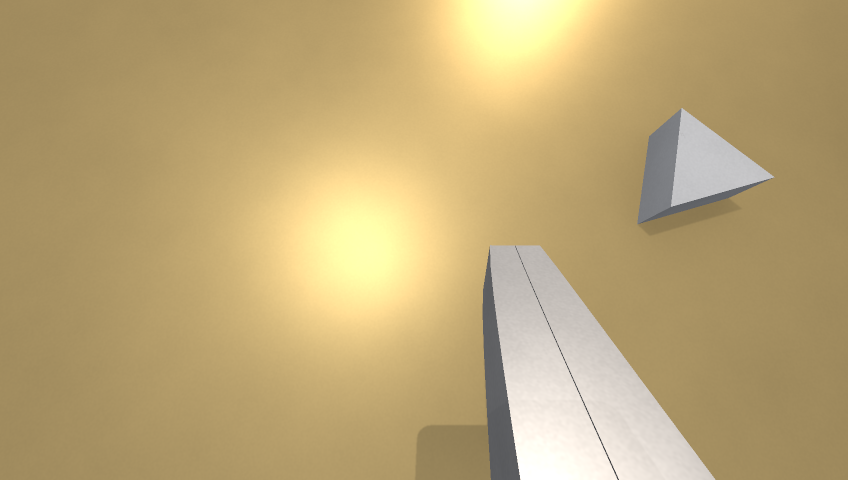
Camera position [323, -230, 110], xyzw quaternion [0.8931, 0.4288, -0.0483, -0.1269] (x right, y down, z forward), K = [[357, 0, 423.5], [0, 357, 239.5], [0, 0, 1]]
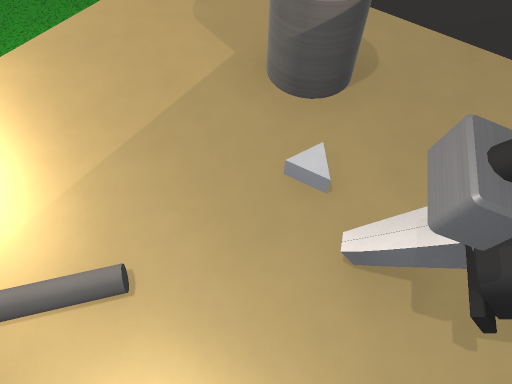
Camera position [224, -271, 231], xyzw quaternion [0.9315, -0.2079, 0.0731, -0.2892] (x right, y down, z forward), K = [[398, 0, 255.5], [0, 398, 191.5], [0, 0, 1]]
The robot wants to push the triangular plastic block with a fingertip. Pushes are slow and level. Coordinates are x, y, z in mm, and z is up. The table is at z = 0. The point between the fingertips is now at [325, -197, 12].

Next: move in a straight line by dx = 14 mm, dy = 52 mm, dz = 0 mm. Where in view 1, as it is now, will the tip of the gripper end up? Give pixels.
[667, 197]

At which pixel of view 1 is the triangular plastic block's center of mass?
[688, 174]

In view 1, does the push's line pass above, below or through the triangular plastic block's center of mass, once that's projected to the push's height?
Below it

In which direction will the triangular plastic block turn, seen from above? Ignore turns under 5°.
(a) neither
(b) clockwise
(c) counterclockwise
c
